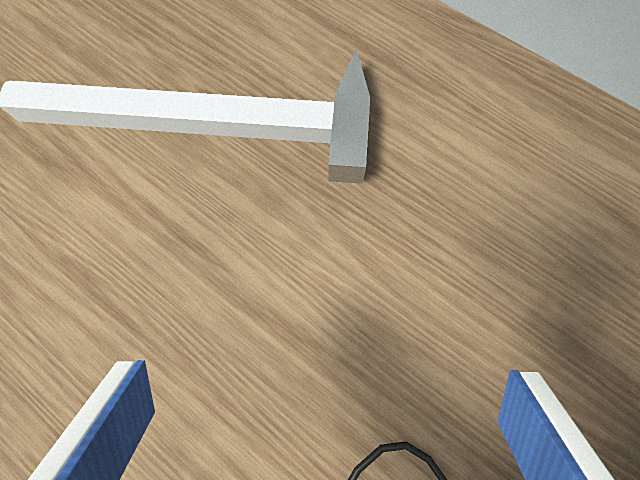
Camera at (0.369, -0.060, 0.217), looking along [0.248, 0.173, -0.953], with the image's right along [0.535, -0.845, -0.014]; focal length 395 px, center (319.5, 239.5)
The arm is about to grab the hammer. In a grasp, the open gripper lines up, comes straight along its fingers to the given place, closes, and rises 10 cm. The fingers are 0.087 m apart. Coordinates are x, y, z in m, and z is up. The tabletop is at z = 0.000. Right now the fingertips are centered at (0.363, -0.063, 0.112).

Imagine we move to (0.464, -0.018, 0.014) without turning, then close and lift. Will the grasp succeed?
Yes.
